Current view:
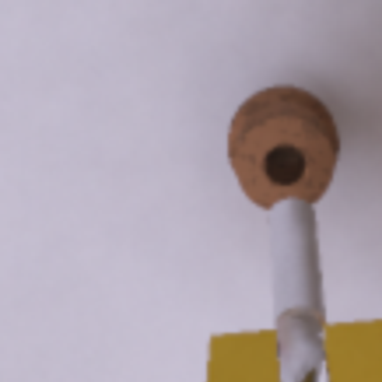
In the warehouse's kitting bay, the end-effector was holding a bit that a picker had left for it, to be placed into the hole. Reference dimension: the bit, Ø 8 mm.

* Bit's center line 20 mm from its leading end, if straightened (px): (294, 248)
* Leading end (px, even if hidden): (292, 214)
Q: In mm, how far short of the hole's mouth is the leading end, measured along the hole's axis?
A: Can't tell exactly when looking along the axis: probably 14 to 40 mm. A look from the side would help.
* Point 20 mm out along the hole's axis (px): (287, 190)
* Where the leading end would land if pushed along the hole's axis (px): (288, 171)
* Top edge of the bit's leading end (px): (292, 199)
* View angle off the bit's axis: 35 degrees
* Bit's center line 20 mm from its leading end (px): (297, 288)
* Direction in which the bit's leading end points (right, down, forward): [-0.10, -0.54, 0.84]
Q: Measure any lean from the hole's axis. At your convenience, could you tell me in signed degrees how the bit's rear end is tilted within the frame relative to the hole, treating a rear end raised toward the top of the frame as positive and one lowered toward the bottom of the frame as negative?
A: -20°
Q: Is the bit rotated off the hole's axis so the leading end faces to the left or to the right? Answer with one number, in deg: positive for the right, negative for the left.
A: -1
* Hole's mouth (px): (285, 165)
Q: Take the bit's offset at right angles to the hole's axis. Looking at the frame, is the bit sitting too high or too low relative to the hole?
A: Too low
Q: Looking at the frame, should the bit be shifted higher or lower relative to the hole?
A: Higher
